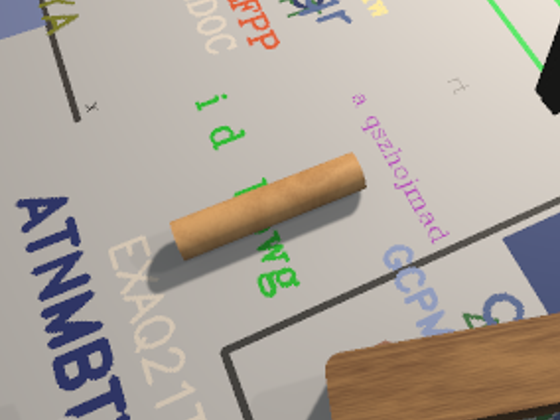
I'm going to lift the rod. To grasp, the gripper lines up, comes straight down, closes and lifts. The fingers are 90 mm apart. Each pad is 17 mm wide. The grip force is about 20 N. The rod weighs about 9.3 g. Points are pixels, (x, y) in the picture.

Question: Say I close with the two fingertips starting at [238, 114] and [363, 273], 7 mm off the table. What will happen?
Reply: It's held firmly, and lifts cleanly.
